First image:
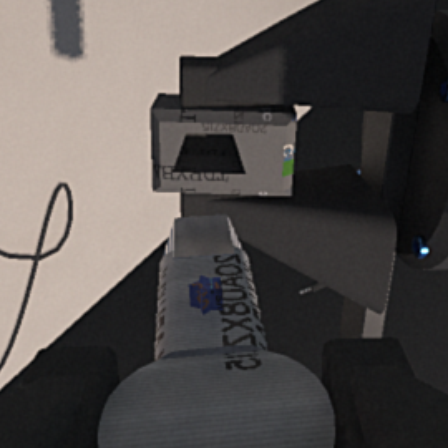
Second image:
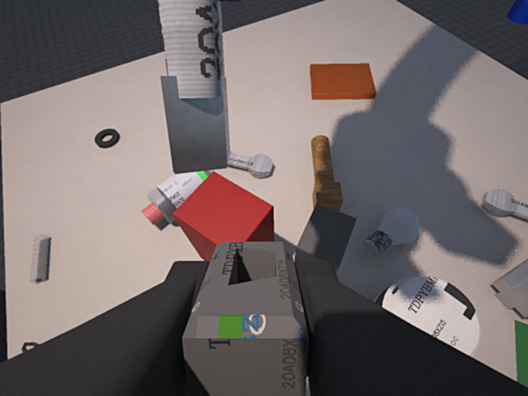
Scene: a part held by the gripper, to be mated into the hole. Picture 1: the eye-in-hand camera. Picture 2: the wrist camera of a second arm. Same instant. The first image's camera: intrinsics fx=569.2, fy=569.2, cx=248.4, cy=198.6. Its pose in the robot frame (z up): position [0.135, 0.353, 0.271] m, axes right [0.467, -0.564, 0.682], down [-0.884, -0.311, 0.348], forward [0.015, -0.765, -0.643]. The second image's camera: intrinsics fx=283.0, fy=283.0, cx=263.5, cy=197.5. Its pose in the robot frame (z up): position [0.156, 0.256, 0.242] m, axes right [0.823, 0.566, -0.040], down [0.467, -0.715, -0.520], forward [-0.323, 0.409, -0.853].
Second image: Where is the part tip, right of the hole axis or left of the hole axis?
left
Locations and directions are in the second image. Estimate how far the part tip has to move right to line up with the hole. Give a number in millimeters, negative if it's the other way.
8.5
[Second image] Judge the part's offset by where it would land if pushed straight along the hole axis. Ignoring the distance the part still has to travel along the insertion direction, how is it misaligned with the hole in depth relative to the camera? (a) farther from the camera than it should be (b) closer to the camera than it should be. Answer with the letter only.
a
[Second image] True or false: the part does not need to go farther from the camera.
True
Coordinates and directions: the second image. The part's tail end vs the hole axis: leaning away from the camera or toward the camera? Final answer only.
toward
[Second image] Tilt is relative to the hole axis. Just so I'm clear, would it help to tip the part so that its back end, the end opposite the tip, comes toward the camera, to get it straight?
No
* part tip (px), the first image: (202, 236)
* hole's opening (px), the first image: (209, 153)
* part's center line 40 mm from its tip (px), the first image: (214, 394)
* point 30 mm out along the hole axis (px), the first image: (201, 214)
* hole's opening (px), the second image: (254, 263)
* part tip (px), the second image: (206, 162)
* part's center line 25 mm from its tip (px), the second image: (192, 2)
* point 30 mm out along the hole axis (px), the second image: (251, 110)
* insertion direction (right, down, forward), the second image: [0.01, 0.96, 0.29]
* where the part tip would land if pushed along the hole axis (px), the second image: (212, 262)
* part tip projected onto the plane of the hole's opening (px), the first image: (207, 191)
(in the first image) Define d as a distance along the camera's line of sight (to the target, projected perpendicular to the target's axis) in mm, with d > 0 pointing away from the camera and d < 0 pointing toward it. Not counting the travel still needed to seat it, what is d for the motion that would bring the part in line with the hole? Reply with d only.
-8.6
